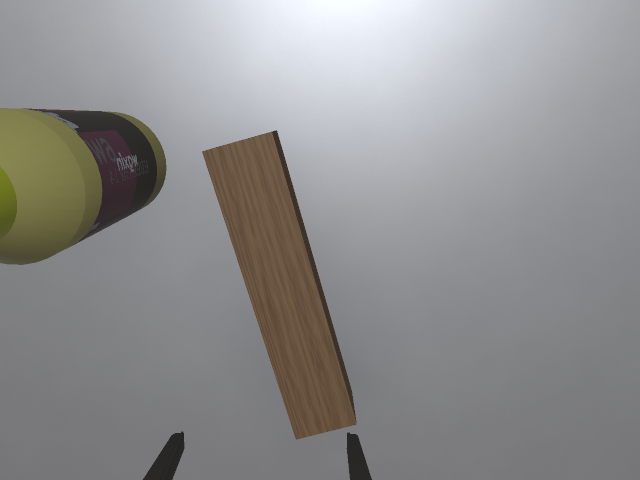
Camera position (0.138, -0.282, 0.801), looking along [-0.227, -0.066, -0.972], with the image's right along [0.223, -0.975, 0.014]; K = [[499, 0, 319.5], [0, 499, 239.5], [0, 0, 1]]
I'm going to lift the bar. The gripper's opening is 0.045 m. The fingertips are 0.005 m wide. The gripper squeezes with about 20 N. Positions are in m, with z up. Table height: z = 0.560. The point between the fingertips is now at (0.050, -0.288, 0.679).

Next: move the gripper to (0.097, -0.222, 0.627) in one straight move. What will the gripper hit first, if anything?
The bottle

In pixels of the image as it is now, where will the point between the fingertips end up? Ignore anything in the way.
(119, 196)

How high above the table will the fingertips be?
0.067 m

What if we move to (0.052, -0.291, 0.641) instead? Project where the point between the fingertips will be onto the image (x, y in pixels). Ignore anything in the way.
(285, 368)
